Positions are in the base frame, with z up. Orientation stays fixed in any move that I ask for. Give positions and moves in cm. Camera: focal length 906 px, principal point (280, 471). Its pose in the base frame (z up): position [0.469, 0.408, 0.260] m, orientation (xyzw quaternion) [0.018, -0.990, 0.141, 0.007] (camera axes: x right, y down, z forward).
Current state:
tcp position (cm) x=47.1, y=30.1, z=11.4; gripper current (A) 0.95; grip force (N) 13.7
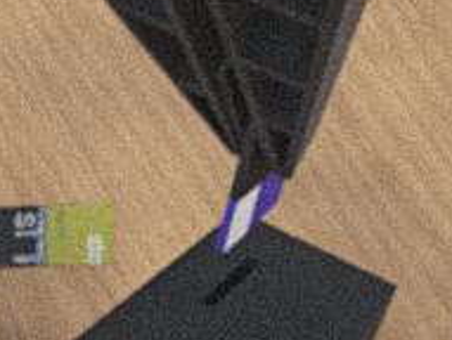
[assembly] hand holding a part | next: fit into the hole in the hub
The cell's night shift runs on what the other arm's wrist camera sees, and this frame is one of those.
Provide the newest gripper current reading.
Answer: 0.95 A
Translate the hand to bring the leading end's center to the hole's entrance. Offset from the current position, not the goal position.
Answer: x=0.3, y=0.7, z=-1.1
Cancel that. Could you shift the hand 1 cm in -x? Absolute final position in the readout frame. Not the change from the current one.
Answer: x=46.1, y=30.1, z=11.4
